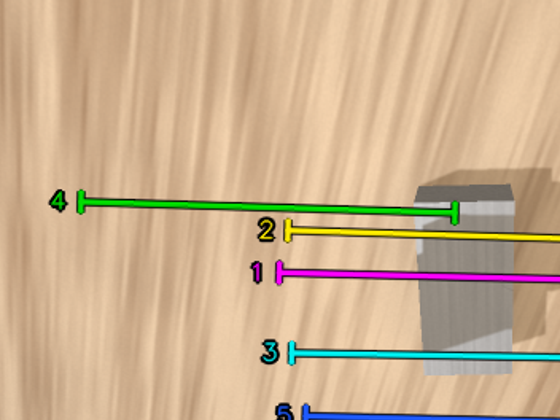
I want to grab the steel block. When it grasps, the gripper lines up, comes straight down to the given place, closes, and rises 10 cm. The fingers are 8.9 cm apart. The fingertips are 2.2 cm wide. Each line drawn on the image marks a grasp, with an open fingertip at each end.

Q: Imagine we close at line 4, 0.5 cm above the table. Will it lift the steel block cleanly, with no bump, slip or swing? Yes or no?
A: No
